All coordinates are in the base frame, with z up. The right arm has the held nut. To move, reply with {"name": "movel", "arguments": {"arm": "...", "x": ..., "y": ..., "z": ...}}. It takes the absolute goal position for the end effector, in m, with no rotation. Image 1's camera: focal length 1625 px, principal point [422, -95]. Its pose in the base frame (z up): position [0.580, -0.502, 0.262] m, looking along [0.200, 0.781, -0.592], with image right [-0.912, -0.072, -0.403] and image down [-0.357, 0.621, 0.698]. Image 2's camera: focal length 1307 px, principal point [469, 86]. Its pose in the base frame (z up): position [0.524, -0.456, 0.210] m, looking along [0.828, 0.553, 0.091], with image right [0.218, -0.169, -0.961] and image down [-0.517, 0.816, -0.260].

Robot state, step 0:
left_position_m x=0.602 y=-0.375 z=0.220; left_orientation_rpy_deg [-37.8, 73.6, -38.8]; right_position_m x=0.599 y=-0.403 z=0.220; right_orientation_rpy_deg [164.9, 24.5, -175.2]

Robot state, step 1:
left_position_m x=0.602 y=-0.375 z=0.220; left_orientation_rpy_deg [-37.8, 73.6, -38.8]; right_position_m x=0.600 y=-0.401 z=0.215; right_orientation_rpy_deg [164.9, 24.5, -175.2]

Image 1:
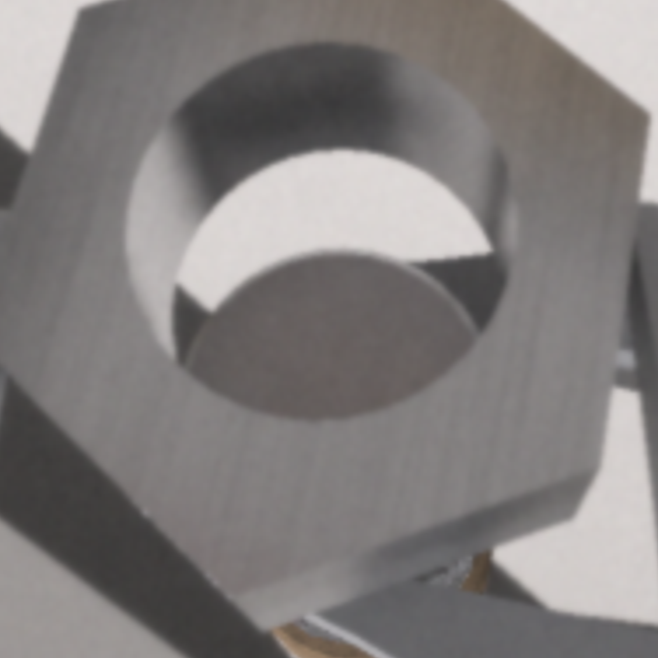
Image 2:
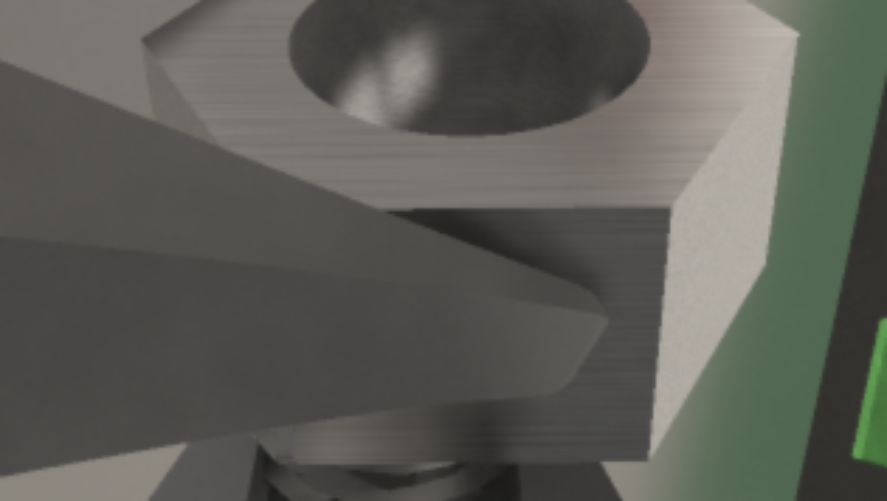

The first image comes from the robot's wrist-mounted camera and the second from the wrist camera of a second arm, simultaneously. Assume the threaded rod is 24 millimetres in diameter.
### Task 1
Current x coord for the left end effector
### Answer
0.602
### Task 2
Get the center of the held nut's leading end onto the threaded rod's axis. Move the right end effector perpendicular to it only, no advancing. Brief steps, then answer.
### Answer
Now at x=0.600 y=-0.401 z=0.215
Move by x=-0.003 y=0.001 z=0.006
x: 0.600 - 0.003 = 0.597
y: -0.401 + 0.001 = -0.400
z: 0.215 + 0.006 = 0.221
So: {"name": "movel", "arguments": {"arm": "right", "x": 0.597, "y": -0.400, "z": 0.221}}
